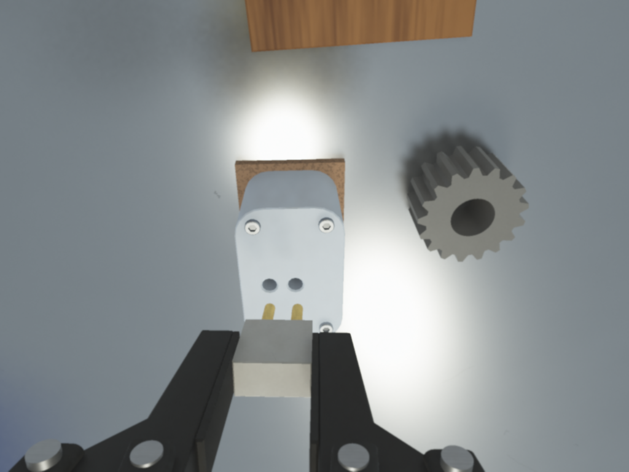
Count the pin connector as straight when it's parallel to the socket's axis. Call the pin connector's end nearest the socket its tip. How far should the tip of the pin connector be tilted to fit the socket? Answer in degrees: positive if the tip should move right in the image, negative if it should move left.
-3.2°
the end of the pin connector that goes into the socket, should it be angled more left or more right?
left
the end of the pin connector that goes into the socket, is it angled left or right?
right
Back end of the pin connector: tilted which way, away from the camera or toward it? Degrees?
Toward the camera, 11.0°
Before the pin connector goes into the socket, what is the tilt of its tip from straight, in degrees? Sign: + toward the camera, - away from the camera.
-11.0°
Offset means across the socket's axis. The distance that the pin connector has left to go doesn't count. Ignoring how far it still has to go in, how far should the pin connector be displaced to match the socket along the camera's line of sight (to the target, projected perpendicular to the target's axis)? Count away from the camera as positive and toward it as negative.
-1 mm
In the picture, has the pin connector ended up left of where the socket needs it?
No
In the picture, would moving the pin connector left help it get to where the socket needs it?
Yes
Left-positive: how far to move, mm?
1 mm
